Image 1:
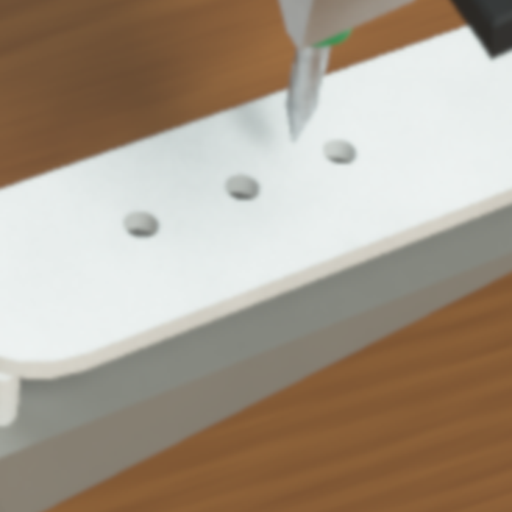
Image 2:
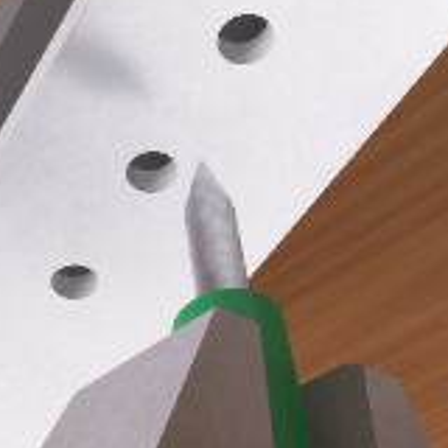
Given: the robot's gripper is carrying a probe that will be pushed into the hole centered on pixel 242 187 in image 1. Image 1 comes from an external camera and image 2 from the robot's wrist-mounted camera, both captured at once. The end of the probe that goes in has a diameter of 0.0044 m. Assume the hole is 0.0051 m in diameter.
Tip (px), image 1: [293, 141]
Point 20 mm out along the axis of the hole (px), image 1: [263, 78]
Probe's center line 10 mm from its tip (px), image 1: [305, 85]
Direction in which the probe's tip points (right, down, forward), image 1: [-0.13, 0.58, 0.80]
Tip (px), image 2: [201, 163]
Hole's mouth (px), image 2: [152, 172]
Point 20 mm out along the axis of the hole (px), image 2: [170, 323]
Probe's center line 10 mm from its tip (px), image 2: [213, 238]
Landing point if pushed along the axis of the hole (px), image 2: [194, 120]
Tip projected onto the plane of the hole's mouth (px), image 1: [286, 174]

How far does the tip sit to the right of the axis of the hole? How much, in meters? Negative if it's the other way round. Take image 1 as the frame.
0.0056

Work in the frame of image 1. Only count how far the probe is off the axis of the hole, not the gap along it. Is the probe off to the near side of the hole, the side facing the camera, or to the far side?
far

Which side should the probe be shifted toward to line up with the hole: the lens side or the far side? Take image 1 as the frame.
the lens side
